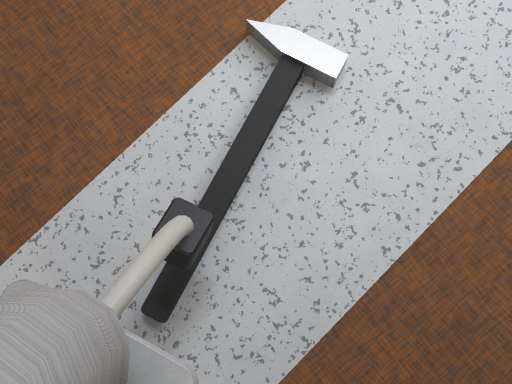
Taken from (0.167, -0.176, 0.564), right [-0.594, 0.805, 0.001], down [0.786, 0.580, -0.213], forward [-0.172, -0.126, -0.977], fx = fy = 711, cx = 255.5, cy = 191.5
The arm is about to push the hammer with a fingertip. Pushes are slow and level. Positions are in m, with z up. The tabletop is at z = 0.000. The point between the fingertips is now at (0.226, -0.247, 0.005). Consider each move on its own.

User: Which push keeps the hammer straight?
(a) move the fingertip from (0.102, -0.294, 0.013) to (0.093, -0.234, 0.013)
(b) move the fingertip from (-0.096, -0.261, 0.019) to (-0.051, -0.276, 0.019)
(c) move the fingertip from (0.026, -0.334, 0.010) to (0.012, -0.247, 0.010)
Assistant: (b)
